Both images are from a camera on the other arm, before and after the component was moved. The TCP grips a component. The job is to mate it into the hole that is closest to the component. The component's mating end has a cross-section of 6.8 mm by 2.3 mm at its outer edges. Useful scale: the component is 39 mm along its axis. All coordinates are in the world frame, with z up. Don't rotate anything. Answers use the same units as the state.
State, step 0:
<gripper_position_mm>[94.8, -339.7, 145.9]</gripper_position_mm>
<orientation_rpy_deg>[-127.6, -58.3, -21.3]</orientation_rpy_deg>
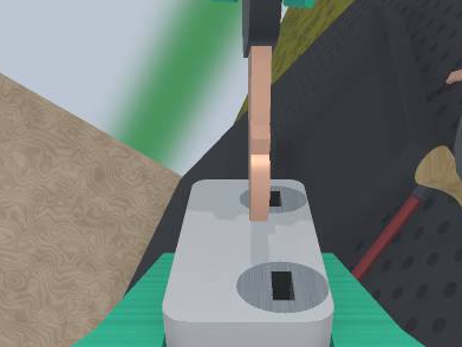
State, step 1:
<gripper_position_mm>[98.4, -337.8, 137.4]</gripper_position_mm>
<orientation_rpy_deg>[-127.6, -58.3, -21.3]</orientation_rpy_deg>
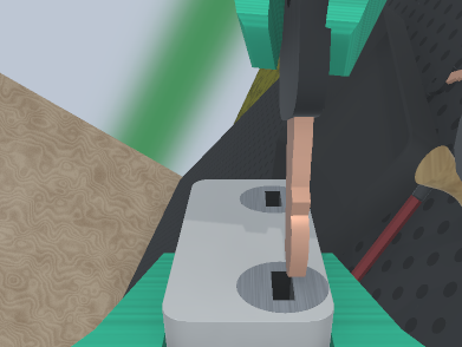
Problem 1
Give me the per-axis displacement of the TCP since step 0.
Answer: [3.6, 1.9, -8.5]
